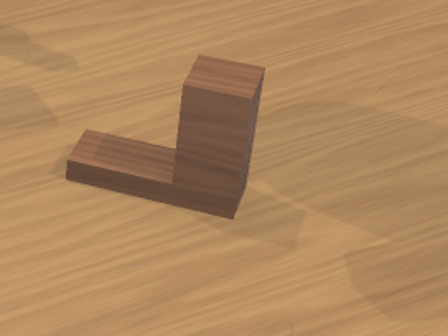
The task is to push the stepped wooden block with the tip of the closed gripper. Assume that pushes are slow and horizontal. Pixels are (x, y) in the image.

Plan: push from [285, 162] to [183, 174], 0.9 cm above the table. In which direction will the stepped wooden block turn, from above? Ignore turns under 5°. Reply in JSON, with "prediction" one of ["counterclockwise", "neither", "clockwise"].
{"prediction": "clockwise"}
